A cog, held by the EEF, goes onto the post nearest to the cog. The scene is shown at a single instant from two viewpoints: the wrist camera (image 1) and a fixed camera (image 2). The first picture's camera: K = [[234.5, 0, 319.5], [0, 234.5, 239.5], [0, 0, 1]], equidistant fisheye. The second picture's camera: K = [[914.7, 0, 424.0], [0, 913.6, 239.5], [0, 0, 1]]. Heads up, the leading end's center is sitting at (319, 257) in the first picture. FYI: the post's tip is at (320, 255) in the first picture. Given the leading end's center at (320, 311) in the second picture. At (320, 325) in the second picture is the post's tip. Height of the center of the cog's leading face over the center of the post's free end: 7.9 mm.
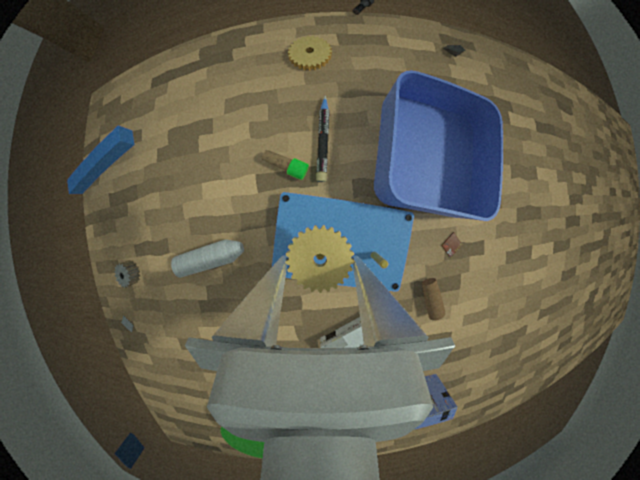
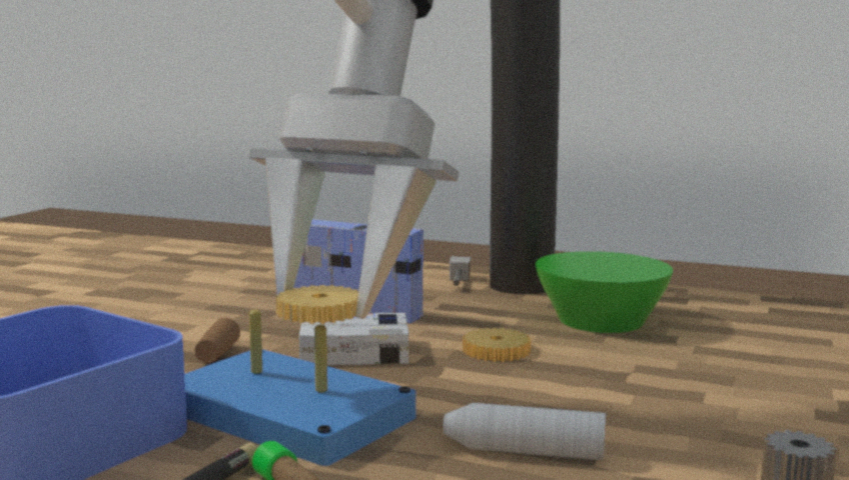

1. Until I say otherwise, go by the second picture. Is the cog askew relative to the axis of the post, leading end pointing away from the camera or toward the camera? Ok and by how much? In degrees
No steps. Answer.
0°
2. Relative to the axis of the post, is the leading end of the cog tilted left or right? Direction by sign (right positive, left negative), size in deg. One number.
0
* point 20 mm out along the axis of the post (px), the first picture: (320, 262)
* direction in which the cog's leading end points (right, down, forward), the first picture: [0.00, -0.14, 0.99]
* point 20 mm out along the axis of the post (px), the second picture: (319, 289)
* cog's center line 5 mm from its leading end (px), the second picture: (319, 302)
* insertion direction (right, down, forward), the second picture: [-0.01, 0.98, 0.20]
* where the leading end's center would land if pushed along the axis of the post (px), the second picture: (320, 325)
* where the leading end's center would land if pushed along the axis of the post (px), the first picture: (320, 255)
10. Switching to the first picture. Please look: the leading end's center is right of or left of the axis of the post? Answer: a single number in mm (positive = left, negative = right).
0.2
